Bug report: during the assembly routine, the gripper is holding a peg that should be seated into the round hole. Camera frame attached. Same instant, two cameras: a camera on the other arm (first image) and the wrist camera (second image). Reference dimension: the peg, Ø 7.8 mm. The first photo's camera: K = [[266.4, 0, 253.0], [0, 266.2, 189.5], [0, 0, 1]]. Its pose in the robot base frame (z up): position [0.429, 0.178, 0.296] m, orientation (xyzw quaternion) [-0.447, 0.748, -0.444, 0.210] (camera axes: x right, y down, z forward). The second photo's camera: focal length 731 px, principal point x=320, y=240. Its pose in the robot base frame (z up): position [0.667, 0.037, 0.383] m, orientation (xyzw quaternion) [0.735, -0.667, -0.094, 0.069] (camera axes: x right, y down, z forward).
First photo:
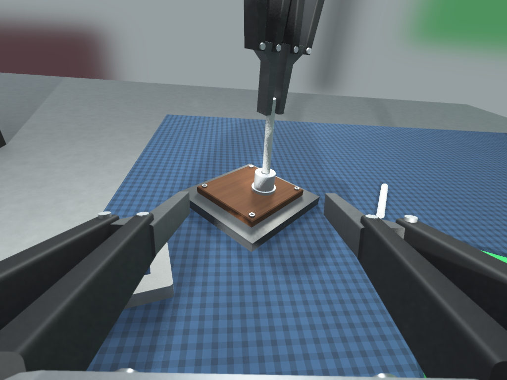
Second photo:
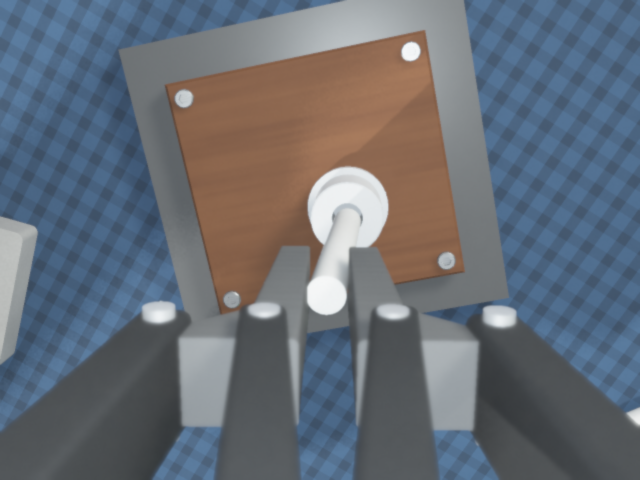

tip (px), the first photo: x=266, y=171
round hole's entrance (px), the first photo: x=265, y=172
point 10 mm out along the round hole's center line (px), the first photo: x=266, y=163
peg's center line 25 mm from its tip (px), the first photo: x=267, y=148
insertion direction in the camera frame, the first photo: [-0.08, 0.85, 0.52]
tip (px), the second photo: x=347, y=221
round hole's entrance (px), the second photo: x=347, y=218
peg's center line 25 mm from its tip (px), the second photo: x=341, y=241
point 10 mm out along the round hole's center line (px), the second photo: x=346, y=225
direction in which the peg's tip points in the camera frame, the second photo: [0.09, -0.23, 0.97]
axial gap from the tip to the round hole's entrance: 1.2 mm
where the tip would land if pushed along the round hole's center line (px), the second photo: x=347, y=220
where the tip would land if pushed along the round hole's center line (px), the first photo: x=265, y=172
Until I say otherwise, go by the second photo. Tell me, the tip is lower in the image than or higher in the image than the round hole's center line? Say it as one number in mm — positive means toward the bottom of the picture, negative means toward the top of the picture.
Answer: +0.7
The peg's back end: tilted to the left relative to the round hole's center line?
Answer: yes
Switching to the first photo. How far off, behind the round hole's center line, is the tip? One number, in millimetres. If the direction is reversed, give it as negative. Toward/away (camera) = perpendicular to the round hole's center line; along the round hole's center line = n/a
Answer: -0.5
